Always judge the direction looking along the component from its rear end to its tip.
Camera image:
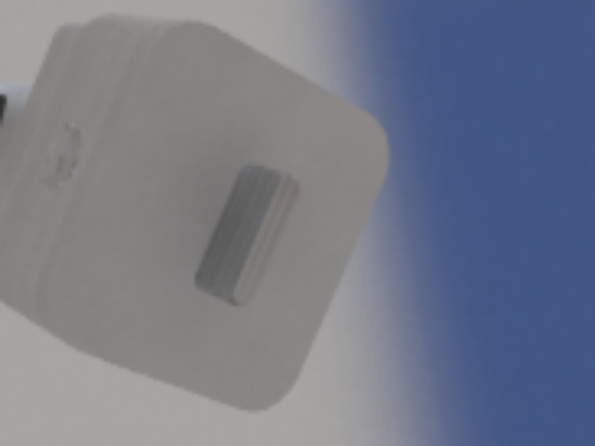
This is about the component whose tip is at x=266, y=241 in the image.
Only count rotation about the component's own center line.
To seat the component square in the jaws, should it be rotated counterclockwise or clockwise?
clockwise
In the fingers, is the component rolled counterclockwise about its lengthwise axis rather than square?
yes
